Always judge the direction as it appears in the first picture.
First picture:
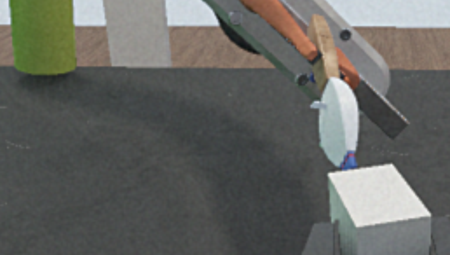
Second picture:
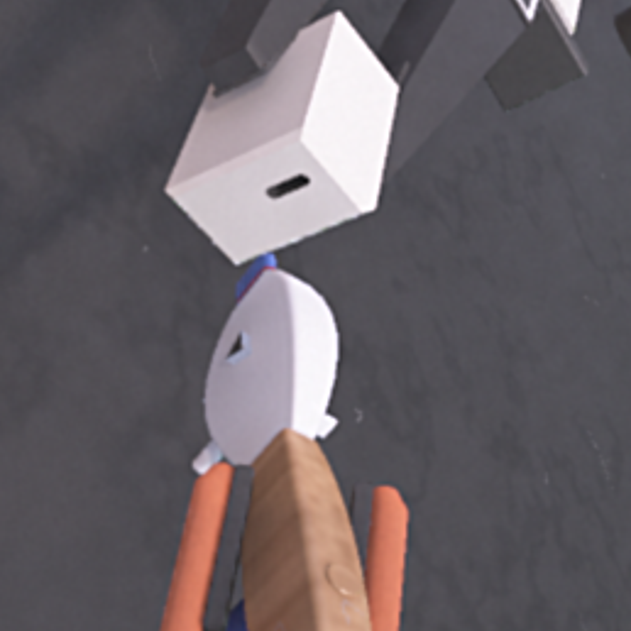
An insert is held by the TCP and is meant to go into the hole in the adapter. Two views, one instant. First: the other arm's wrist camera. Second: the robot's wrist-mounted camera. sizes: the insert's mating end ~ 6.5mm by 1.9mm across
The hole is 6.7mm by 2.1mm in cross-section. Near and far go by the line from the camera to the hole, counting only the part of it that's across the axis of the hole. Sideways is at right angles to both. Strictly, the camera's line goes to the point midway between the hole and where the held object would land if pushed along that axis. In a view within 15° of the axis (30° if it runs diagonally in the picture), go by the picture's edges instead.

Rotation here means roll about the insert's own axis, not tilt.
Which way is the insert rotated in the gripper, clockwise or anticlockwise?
anticlockwise
